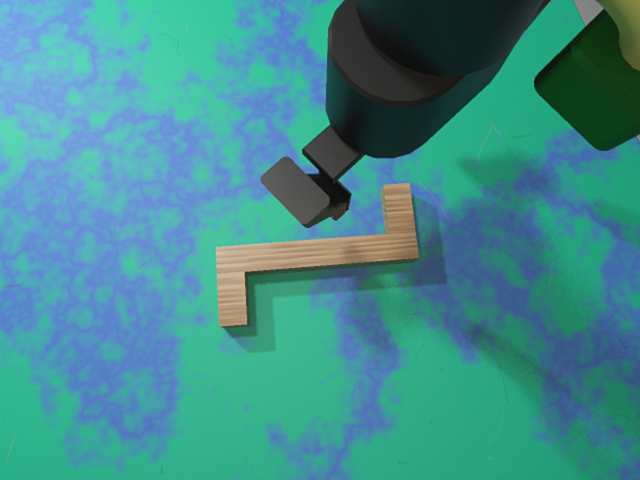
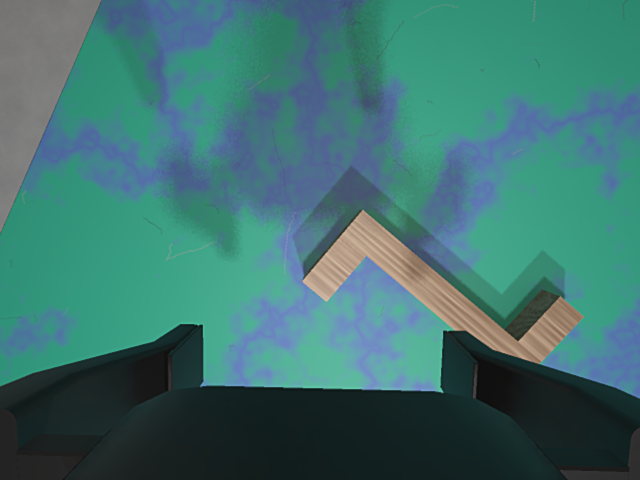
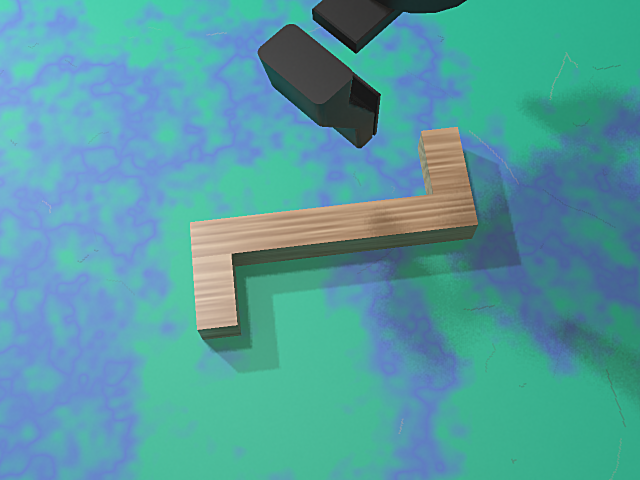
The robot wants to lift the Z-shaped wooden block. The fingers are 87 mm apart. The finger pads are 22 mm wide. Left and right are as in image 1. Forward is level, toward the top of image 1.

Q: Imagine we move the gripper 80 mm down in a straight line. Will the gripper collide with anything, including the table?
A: Yes.
